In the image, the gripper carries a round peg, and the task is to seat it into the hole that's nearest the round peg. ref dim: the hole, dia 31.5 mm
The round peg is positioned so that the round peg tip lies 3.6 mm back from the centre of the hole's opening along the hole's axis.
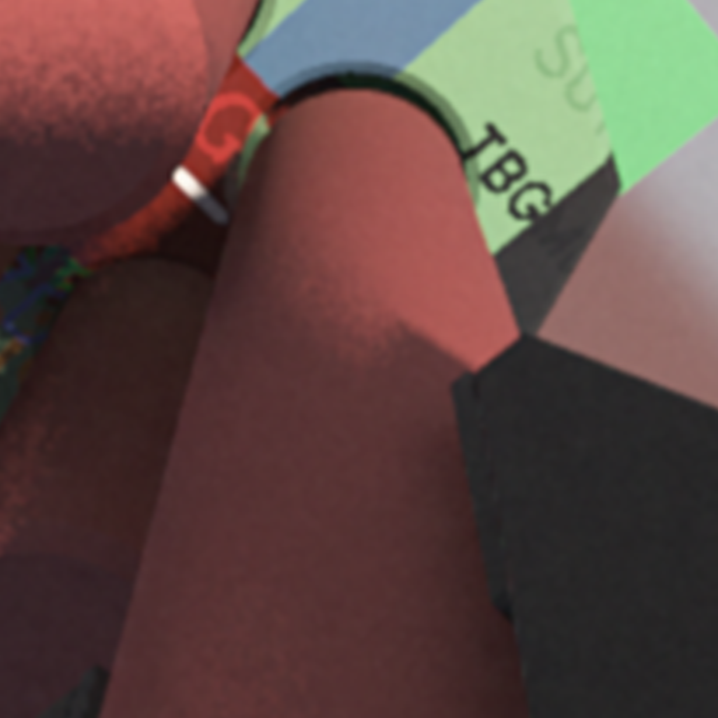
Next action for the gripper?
It's lined up and straight, so guide it straight in.
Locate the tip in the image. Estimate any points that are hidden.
[353, 196]
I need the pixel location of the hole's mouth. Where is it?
[352, 187]
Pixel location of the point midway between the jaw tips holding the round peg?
[352, 609]
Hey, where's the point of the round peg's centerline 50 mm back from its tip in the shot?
[359, 359]
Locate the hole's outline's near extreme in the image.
[349, 73]
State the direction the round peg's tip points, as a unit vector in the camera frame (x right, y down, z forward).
[0.02, -0.36, 0.93]
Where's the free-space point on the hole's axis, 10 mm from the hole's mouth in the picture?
[353, 210]
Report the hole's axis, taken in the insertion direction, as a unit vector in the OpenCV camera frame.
[0.02, -0.36, 0.93]
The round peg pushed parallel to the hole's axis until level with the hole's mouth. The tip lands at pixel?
[353, 188]
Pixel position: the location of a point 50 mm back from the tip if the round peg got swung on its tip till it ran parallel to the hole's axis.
[358, 359]
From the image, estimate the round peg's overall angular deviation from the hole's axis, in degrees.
0°
